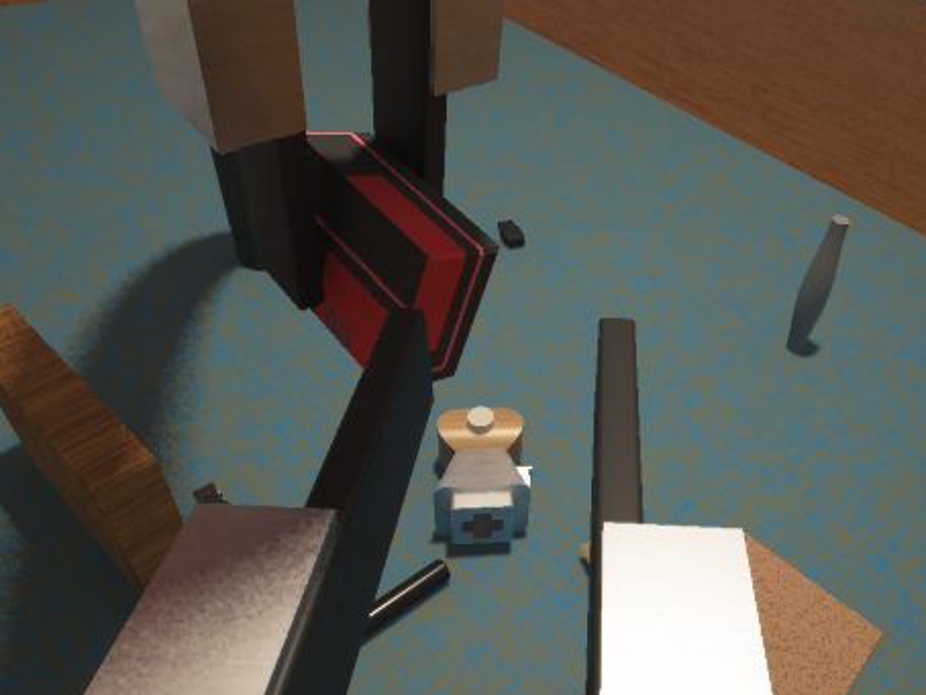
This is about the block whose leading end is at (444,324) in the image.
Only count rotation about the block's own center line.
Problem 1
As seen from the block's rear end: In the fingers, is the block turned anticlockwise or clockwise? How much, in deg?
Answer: 16° anticlockwise
